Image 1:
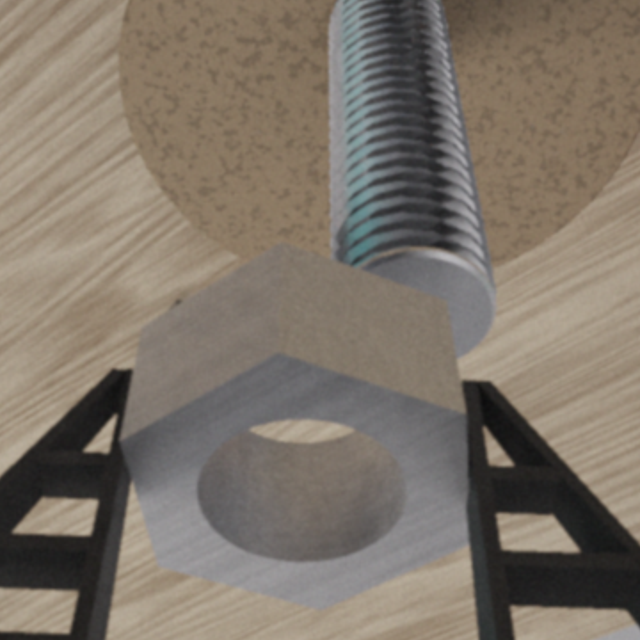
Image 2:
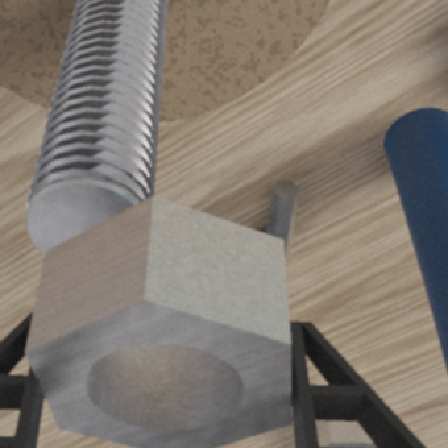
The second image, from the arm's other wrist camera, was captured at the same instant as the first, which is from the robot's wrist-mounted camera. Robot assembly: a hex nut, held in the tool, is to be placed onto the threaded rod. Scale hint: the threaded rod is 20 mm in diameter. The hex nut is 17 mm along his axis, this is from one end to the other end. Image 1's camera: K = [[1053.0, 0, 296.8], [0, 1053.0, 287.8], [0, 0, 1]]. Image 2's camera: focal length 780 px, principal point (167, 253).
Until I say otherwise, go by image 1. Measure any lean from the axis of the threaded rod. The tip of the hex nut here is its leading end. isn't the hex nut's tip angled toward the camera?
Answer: no
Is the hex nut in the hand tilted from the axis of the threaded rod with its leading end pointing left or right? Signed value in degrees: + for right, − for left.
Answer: -1
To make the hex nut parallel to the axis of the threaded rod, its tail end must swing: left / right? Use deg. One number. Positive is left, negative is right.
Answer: 1
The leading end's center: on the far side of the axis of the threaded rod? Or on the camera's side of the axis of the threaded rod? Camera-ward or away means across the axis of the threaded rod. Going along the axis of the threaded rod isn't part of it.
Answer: Camera's side
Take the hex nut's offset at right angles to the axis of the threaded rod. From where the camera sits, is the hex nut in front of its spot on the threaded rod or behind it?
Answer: in front
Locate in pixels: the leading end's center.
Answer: (302, 377)
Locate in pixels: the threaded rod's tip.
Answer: (415, 316)
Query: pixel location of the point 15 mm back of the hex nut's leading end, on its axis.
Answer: (302, 479)
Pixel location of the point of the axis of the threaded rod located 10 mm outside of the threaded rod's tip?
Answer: (420, 377)
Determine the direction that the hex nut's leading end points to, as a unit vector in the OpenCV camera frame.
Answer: [0.01, -0.61, 0.79]
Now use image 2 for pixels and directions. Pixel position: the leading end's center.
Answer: (170, 287)
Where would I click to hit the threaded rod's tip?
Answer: (87, 230)
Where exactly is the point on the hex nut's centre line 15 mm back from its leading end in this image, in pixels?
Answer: (165, 377)
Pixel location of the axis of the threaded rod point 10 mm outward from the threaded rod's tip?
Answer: (79, 277)
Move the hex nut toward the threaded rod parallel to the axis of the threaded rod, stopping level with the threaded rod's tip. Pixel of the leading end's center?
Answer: (173, 235)
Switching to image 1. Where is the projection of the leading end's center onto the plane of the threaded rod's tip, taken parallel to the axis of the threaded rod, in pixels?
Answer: (304, 310)
